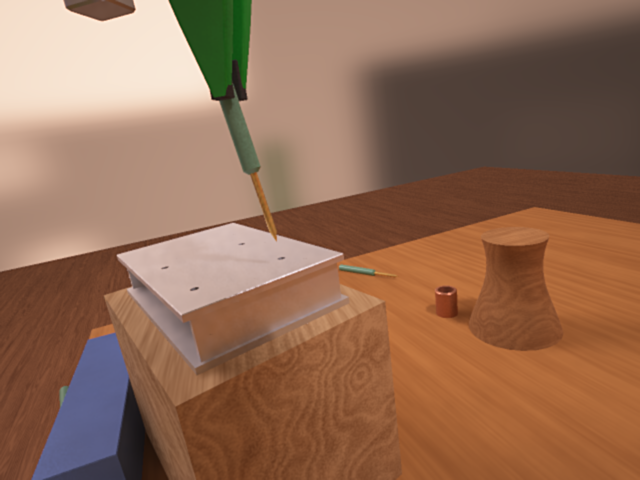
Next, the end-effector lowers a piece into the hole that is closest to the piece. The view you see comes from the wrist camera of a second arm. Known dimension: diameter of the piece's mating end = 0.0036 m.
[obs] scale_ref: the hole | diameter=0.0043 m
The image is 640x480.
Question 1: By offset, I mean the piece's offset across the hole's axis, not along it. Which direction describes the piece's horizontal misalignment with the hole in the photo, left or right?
Left
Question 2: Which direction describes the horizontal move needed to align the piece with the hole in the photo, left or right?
Right
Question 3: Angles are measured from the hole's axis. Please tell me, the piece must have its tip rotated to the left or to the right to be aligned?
To the left.
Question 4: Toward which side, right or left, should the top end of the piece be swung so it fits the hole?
right
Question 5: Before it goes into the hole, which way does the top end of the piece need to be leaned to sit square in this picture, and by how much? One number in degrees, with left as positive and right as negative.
-9°
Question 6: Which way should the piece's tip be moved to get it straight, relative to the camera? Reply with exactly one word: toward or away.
away
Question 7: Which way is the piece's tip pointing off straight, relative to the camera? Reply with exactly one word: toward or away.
toward
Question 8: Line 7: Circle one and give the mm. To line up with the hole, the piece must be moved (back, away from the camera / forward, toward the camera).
Back, away from the camera, 8 mm
